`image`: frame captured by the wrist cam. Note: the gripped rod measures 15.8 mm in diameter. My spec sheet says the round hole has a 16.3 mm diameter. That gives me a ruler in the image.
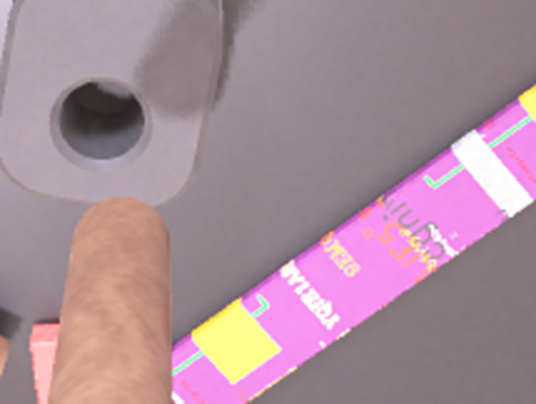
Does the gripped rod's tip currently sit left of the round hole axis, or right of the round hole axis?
right
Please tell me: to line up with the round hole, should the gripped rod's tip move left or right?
left
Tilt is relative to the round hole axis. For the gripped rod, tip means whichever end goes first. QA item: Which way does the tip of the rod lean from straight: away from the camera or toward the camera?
The tip leans 11° away from the camera.
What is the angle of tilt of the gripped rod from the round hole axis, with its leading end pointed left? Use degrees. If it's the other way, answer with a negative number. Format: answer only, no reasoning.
0
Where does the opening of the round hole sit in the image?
(100, 124)
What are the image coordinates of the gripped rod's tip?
(121, 245)
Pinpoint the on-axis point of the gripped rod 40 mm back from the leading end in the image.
(112, 372)
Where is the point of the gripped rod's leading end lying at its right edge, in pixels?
(170, 250)
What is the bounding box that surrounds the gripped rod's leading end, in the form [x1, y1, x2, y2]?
[72, 196, 170, 294]
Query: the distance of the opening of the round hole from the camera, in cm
26.9 cm
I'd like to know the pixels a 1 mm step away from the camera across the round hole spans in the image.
4.9
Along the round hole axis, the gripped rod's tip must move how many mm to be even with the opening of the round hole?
38 mm
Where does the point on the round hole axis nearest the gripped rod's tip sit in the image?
(86, 244)
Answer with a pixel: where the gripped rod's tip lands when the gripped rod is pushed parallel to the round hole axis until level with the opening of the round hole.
(130, 125)
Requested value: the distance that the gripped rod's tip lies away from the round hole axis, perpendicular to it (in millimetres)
6 mm
